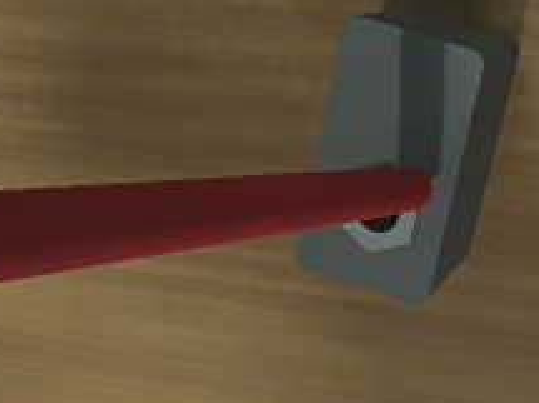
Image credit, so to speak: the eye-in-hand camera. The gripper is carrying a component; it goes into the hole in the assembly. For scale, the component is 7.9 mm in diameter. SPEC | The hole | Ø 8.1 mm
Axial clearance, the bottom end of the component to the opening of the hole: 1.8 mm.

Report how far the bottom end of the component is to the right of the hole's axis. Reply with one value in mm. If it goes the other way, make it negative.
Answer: 7.0

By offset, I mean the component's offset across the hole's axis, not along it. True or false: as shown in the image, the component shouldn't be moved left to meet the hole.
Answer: False

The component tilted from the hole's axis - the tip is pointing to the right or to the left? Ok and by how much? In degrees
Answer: 4.6° right

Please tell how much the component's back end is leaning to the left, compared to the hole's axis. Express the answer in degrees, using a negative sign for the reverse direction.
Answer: 4.6

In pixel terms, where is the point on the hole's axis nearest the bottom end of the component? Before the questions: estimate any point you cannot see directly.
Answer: (373, 213)

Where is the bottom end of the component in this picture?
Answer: (411, 188)

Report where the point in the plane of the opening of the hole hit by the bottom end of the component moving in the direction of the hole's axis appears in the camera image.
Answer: (414, 186)

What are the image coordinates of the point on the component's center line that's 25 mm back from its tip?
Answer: (335, 197)

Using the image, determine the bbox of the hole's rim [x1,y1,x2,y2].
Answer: [355, 188, 399, 232]

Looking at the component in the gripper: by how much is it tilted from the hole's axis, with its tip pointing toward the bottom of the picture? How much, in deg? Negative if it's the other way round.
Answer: 10.8

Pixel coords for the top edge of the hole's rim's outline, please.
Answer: (376, 188)

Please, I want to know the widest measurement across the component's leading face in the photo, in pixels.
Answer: 46

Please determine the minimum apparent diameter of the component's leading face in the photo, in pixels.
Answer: 42

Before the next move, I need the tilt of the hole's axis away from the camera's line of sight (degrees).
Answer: 27.5

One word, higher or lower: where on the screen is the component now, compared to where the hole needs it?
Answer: higher

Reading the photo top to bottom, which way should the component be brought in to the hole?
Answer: Toward the bottom
